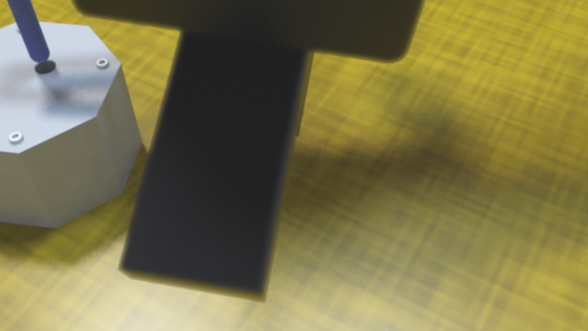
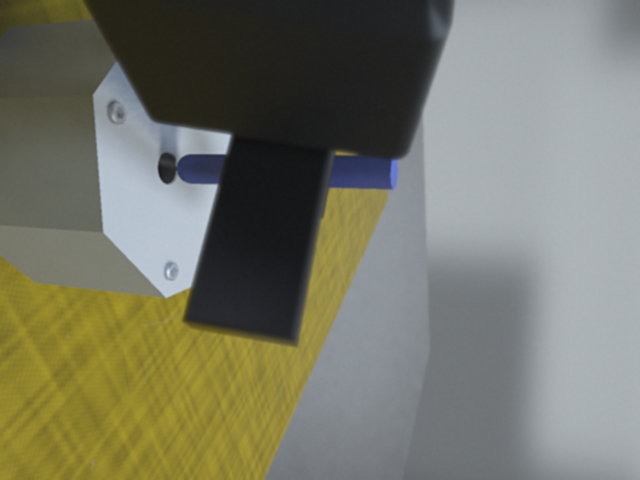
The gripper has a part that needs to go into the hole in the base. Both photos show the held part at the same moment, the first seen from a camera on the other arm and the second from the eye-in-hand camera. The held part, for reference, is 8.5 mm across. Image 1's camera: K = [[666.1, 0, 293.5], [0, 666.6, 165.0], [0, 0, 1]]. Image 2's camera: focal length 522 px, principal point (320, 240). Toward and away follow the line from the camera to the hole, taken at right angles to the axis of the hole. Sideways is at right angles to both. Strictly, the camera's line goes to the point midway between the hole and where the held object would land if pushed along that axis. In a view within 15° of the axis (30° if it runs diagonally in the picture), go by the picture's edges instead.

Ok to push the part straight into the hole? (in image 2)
Yes. It's lined up and straight, so guide it straight in.
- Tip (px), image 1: (42, 60)
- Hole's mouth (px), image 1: (45, 66)
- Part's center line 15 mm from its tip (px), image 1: (31, 32)
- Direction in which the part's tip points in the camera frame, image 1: [0.01, 0.64, 0.76]
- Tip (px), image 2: (179, 168)
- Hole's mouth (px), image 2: (168, 168)
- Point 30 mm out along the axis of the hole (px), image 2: (261, 169)
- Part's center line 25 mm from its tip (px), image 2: (257, 170)
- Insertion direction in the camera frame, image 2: [-0.94, -0.06, 0.33]
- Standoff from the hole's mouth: 3.7 mm
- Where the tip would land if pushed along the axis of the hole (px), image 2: (168, 168)
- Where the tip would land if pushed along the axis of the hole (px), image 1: (44, 66)
